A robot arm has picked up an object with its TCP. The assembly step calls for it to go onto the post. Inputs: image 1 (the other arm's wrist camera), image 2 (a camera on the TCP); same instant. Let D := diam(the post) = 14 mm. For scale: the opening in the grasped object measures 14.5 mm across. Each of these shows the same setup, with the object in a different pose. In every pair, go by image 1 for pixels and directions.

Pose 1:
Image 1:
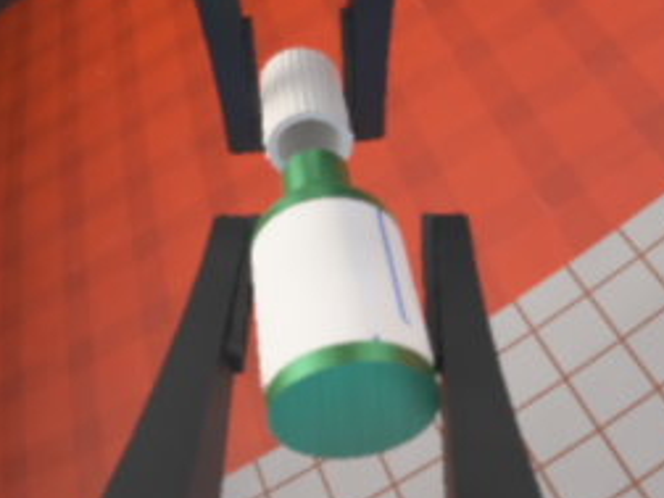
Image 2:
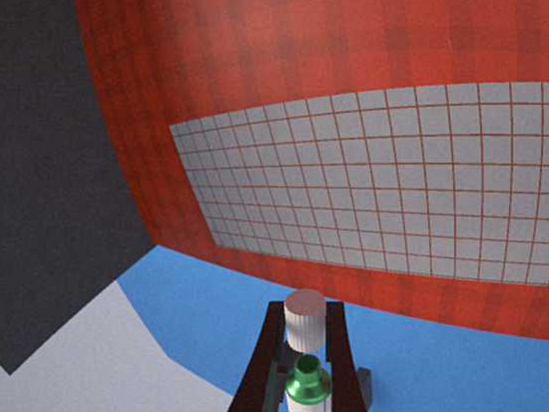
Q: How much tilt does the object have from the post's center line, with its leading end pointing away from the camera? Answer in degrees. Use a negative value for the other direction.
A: -1

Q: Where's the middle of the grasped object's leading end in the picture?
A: (309, 145)

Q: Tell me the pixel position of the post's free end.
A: (315, 175)

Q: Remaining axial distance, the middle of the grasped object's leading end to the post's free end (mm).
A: 15.6 mm

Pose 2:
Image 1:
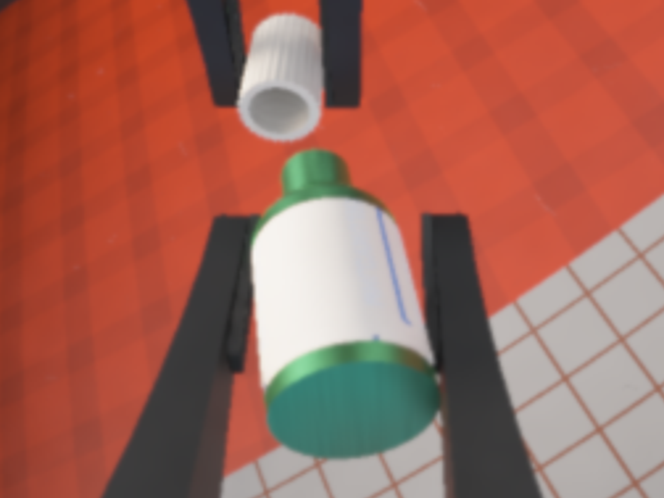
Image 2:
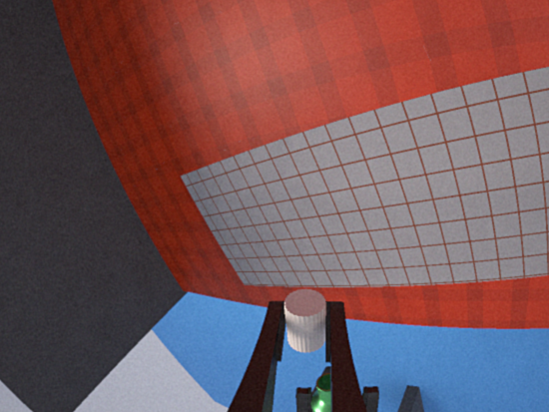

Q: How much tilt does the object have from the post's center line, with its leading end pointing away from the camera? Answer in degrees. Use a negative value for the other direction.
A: 5

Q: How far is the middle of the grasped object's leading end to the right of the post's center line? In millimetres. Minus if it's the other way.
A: -6.0

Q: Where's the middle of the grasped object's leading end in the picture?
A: (279, 111)

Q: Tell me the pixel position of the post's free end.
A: (315, 175)

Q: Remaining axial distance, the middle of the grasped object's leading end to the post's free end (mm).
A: 30.9 mm

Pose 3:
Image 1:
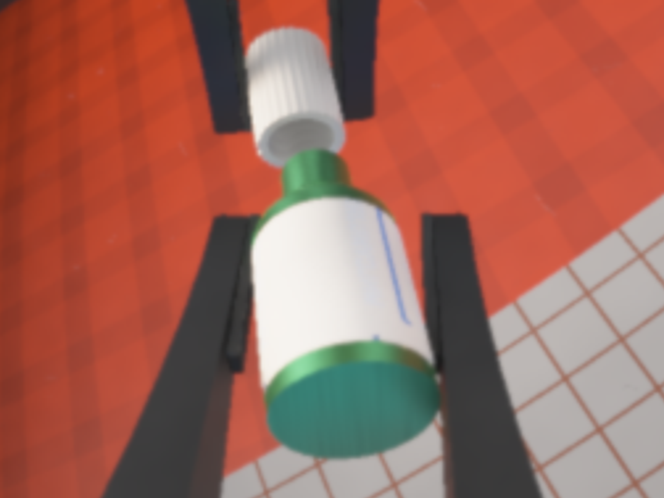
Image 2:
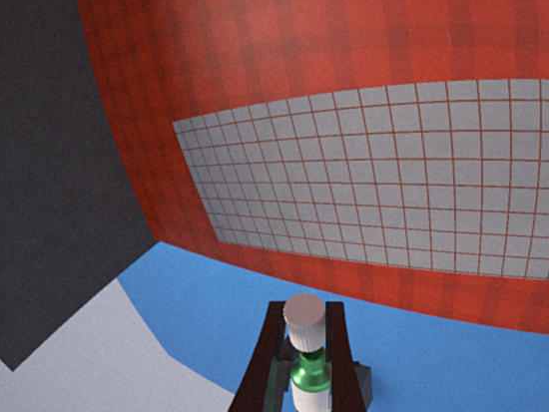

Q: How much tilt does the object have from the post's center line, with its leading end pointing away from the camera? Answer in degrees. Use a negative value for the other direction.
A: 12

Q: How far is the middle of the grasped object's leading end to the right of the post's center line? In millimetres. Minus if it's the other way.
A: -1.8

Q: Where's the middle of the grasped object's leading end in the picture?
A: (301, 141)

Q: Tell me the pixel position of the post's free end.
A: (315, 175)

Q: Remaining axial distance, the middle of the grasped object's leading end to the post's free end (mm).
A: 12.4 mm

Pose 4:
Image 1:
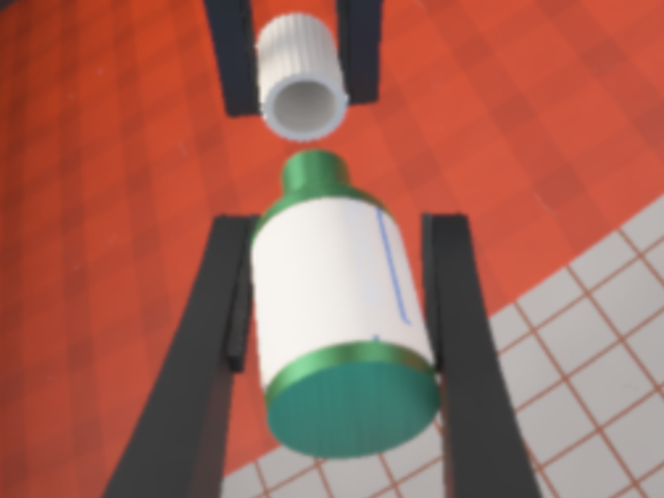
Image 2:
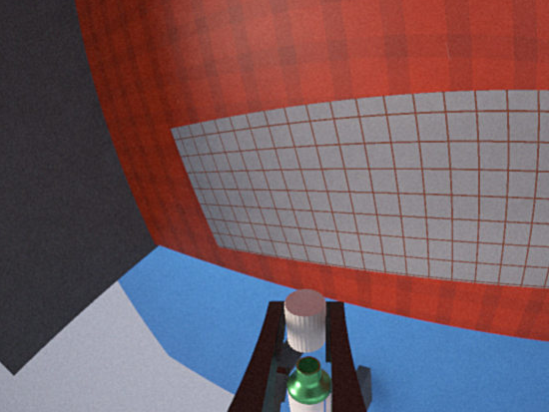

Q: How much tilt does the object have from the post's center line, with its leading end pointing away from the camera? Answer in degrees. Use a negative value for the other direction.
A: 0

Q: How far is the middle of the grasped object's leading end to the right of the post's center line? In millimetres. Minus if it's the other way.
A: 0.0

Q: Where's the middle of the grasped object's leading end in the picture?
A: (304, 107)

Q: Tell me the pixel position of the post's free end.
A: (315, 175)

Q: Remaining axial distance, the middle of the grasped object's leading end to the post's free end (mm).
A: 23.8 mm

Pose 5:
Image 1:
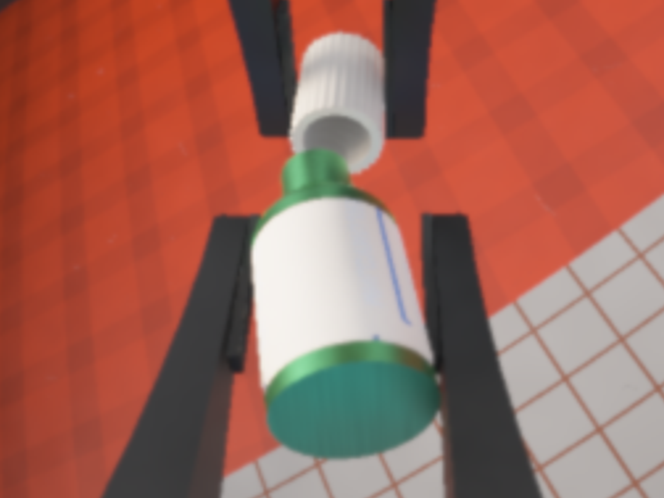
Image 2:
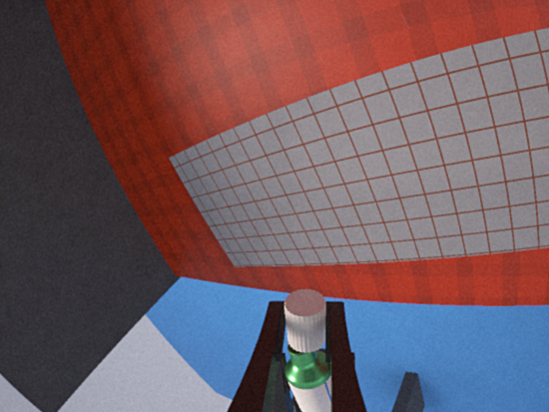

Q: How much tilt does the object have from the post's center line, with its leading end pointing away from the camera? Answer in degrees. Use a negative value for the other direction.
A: 2

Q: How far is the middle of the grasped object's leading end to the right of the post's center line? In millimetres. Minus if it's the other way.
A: 5.5

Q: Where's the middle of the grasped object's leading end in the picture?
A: (336, 141)

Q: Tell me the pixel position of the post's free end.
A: (315, 175)

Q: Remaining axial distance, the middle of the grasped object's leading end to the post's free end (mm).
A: 7.1 mm

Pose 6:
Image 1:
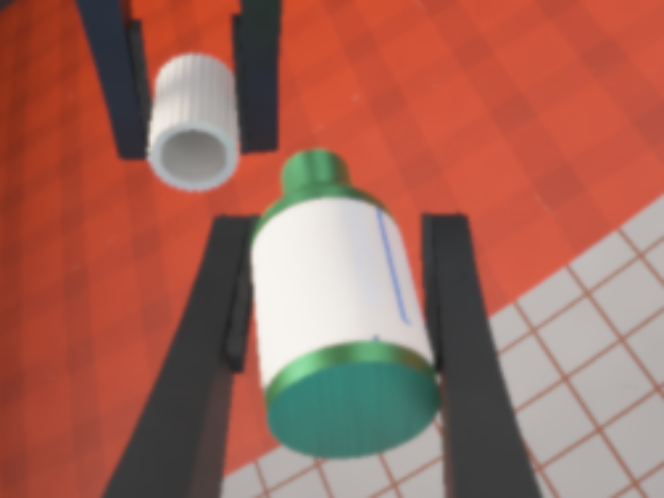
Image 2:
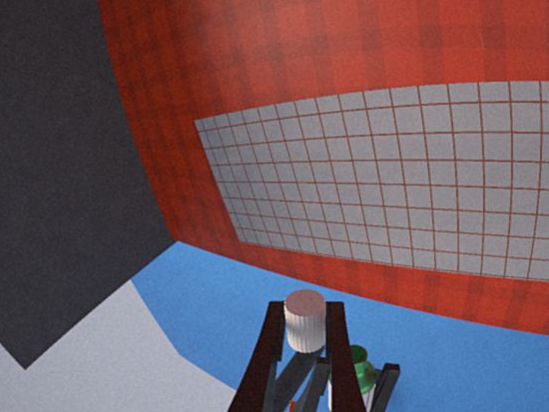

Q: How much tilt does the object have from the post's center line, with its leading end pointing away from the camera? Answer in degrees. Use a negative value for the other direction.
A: 0

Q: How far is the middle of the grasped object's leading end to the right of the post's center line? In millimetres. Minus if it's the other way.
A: -24.8

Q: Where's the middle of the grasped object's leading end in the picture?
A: (193, 156)

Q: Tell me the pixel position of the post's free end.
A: (315, 175)

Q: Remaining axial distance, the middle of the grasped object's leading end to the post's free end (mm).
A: 11.0 mm
